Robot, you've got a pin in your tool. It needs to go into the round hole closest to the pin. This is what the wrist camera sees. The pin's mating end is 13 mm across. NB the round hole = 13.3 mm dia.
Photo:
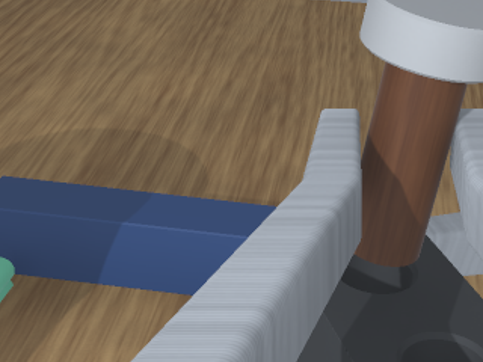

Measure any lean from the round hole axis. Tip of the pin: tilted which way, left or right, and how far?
6° to the left

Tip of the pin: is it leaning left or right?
Left.

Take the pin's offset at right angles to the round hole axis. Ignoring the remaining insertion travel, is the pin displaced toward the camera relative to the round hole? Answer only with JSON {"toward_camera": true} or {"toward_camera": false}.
{"toward_camera": true}

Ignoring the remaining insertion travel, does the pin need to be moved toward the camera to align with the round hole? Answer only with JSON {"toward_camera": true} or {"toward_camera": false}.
{"toward_camera": false}

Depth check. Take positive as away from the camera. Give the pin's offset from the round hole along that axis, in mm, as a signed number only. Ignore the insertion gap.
-6.3
